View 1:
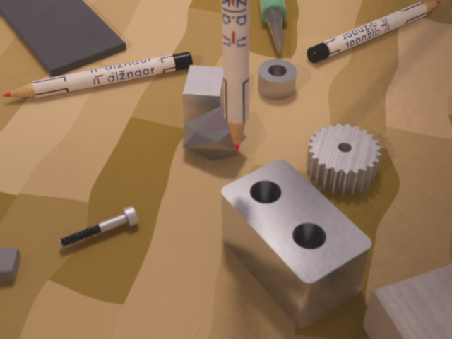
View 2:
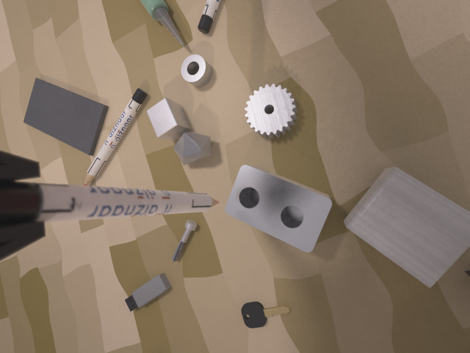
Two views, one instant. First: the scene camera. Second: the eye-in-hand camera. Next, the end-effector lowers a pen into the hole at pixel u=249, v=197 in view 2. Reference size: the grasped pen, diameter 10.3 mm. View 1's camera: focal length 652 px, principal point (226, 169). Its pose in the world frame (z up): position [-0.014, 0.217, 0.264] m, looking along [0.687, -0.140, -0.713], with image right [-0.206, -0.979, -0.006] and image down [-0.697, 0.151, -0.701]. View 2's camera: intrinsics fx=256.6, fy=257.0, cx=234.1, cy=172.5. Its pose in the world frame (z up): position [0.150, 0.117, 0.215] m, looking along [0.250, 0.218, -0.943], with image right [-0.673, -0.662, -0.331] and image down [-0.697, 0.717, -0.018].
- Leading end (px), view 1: (237, 151)
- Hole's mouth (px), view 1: (265, 191)
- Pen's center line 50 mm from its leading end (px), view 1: (236, 47)
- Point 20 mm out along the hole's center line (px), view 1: (267, 160)
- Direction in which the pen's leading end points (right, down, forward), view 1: [0.02, 0.78, 0.63]
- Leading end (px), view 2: (218, 202)
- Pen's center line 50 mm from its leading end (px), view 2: (167, 202)
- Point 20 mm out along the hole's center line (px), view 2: (239, 200)
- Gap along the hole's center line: 19.3 mm
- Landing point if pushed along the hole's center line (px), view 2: (229, 199)
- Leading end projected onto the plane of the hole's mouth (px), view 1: (236, 181)
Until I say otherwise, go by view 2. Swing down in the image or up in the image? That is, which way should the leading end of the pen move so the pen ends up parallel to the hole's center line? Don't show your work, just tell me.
Up
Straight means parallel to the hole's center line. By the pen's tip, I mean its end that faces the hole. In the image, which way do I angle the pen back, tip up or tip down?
Tip up
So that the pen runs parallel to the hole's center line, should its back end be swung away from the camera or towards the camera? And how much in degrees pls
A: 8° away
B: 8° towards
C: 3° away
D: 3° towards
D
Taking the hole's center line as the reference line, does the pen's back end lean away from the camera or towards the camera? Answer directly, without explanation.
Away
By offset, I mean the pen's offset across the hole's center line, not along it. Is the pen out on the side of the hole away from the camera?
Yes
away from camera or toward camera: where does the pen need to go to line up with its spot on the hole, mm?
toward camera, 14.2 mm
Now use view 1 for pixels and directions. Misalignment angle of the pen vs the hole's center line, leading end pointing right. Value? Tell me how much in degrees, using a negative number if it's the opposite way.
1
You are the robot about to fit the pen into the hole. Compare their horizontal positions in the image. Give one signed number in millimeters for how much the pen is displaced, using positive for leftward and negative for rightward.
+13.1 mm
